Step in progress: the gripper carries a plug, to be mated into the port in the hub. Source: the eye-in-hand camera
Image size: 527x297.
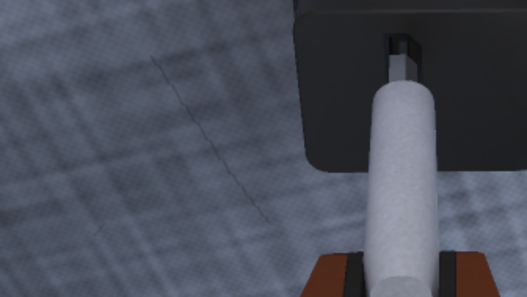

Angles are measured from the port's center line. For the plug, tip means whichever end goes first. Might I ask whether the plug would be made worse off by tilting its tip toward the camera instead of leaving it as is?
No
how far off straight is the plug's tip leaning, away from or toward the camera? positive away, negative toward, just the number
+2°
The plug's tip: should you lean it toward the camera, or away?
toward
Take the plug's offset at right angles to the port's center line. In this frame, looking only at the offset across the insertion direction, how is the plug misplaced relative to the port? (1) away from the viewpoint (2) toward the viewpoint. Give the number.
2
